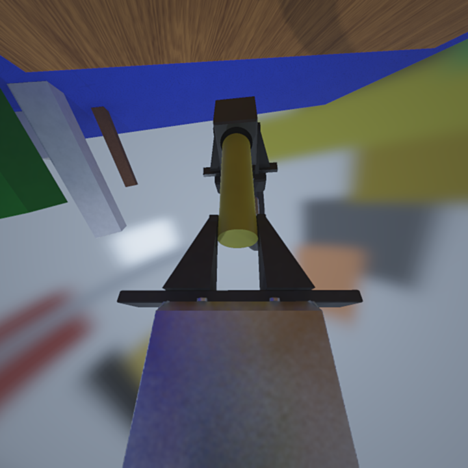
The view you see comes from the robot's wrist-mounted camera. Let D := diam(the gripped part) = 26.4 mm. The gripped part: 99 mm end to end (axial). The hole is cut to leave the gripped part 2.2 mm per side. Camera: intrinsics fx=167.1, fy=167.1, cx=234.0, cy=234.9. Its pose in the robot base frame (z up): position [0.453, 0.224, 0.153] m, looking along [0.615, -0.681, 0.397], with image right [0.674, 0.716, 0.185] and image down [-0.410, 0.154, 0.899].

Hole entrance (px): [236, 143]
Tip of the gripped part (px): [236, 147]
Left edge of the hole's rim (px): [220, 144]
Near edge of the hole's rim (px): [236, 126]
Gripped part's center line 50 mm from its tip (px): [236, 185]
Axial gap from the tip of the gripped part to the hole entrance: 3 mm
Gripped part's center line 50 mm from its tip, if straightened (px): [236, 185]
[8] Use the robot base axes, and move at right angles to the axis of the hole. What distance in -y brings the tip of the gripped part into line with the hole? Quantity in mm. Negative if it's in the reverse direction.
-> -1
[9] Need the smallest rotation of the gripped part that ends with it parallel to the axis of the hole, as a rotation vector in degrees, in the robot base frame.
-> [0, 0, 0]
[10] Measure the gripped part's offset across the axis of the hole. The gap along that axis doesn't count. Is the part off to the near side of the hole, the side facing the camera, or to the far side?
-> far
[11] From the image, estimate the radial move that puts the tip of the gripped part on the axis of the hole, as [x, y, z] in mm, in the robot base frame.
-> [-0.6, 1.1, -1.5]
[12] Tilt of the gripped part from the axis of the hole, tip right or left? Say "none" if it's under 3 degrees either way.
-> none
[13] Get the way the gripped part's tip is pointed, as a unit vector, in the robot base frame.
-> [0.66, -0.47, -0.59]
